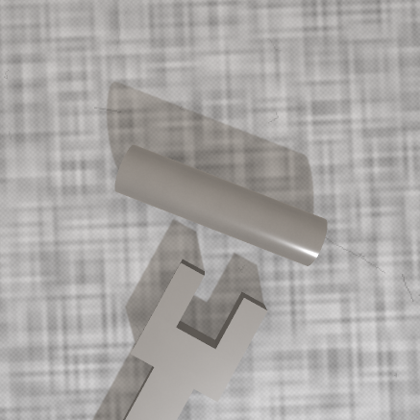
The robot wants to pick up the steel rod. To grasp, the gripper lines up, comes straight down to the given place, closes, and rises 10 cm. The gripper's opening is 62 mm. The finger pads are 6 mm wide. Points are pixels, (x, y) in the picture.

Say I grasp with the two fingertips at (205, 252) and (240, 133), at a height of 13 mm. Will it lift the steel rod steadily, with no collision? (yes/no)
yes
